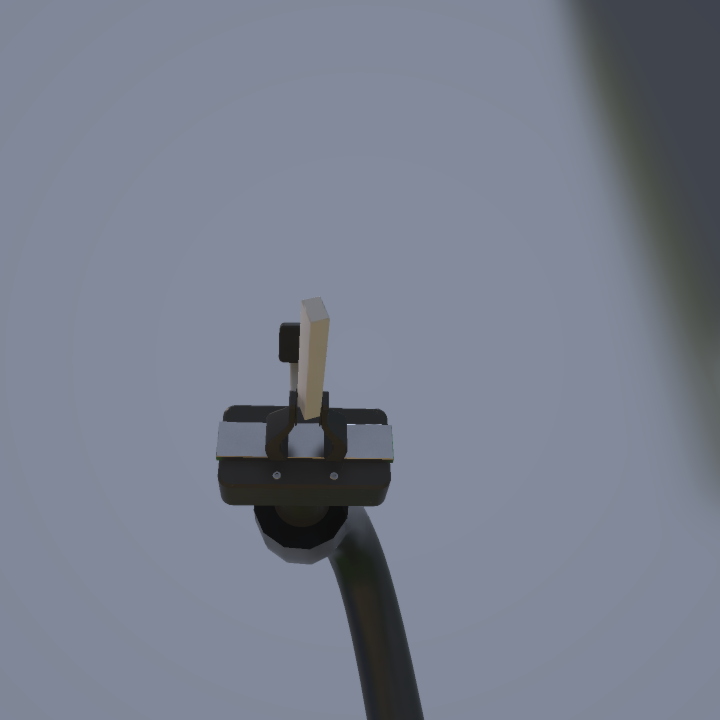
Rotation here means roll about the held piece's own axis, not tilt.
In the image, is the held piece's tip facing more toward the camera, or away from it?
Toward

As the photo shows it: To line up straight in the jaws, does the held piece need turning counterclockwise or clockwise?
Clockwise

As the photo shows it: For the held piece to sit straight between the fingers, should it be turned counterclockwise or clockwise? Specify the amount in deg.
19 degrees clockwise
